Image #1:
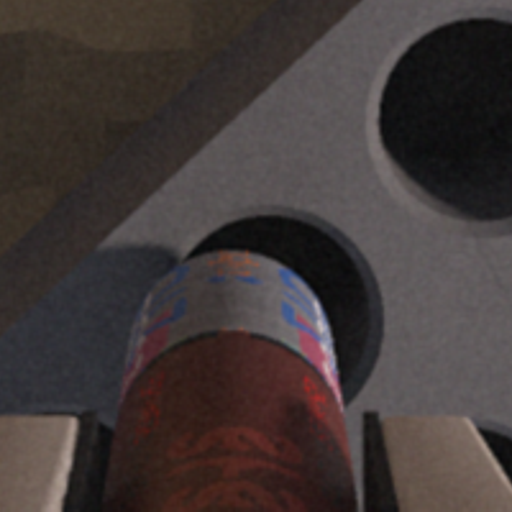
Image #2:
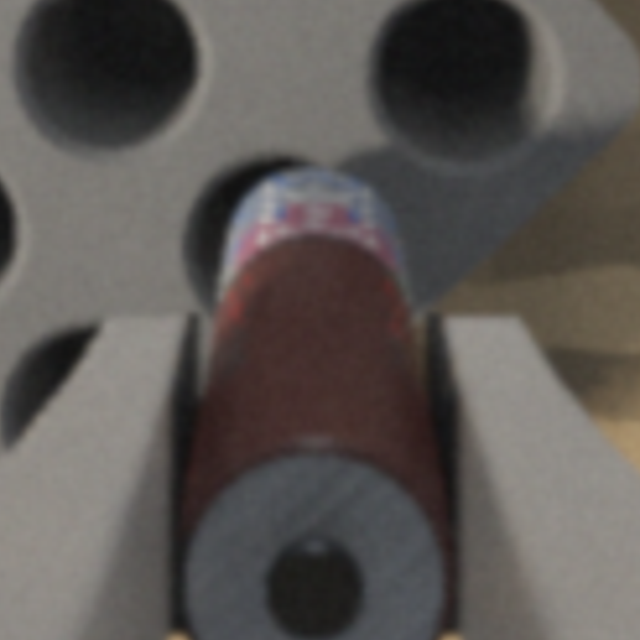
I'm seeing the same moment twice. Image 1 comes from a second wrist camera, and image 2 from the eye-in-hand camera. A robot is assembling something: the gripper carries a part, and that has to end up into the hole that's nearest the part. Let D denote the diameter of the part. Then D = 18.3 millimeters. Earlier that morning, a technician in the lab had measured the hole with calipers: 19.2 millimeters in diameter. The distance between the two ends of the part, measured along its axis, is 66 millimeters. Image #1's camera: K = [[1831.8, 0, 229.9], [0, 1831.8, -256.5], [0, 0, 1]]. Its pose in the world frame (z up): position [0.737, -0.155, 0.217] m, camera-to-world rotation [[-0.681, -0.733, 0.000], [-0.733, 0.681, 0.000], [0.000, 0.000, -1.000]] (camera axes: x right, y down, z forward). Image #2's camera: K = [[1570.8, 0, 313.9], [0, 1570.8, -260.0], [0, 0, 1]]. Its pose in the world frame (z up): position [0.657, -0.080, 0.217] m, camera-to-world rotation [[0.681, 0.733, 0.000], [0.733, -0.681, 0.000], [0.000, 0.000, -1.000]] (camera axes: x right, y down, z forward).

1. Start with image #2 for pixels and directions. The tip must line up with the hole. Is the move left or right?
left
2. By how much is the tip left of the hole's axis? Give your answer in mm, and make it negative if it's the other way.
-3.5
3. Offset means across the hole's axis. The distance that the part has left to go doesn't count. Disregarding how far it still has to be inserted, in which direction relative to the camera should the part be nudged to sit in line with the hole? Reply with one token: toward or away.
away
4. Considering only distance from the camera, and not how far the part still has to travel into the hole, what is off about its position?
It is too close to the camera
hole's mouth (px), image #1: (268, 321)
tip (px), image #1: (230, 350)
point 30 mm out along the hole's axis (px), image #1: (276, 443)
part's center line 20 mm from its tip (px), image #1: (230, 434)
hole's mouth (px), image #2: (281, 247)
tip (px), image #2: (314, 253)
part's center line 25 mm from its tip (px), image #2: (314, 344)
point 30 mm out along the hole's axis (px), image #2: (274, 356)
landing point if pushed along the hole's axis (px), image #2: (314, 237)
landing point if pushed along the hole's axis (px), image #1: (230, 332)
